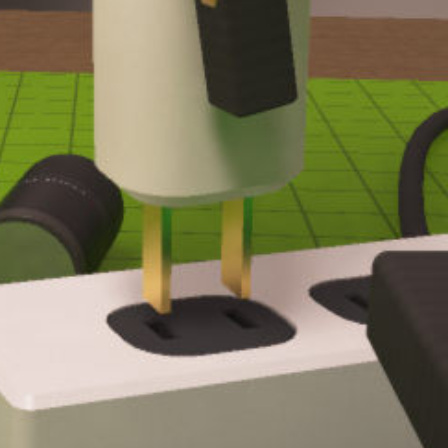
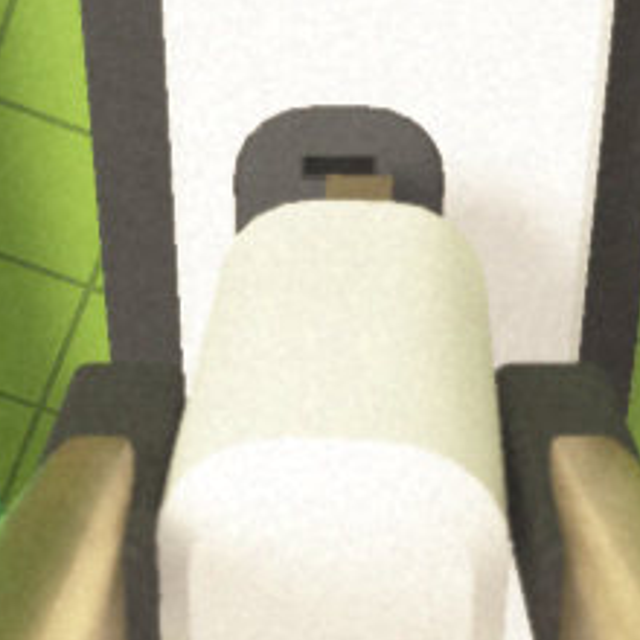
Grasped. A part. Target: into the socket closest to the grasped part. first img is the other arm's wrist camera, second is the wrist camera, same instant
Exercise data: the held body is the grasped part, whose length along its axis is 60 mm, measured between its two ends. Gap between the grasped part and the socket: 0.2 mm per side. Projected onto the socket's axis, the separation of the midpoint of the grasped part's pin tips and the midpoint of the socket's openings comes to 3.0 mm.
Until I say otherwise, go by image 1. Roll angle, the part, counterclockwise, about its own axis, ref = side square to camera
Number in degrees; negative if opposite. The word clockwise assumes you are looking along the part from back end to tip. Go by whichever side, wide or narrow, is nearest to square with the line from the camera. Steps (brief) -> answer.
Across its tip, its midline runs from [151, 307] to [239, 291]
Square to the camera, that would run from [147, 298] to [245, 300]
So it's rolled about 27° counterclockwise
So: 27

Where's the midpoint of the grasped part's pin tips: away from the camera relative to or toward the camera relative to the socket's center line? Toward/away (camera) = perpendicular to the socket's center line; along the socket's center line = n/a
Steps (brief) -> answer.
Image 1: tip at [196, 299], socket at [201, 324]
Image 2: tip at [359, 239], socket at [338, 223]
Let g be the gap along the axis, d the offset away from image 1's camera, and s the offset to the right in image 1
s ≈ -0.8 mm
In image 1 it looks 3.5 mm out along the axis: 0.93 g + 0.37 d = 3.5
In image 2 it looks 2.0 mm across the axis (right is positive): 0.88 d - 0.48 s = 2.0
Solving: g = 3.0 mm, d = 1.8 mm
So: Away

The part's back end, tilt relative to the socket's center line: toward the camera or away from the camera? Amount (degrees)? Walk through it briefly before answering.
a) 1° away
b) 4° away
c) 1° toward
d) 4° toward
If it were straight, the part would be seen about 69° from end-on
It's seen about 65° from end-on
Its back end leans 69 - 65 = 4° toward the camera, so its tip points away from the camera
So: d
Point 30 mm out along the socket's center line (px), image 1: [210, 122]
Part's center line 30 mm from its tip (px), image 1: [199, 102]
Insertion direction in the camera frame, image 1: [-0.01, 0.96, 0.27]
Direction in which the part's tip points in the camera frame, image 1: [0.03, 0.94, 0.34]
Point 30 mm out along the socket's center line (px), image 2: [341, 394]
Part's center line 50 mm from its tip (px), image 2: [336, 546]
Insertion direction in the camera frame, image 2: [0.00, -0.51, 0.86]
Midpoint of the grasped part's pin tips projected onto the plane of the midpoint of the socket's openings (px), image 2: [358, 224]
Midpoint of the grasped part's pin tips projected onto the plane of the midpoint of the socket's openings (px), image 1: [195, 319]
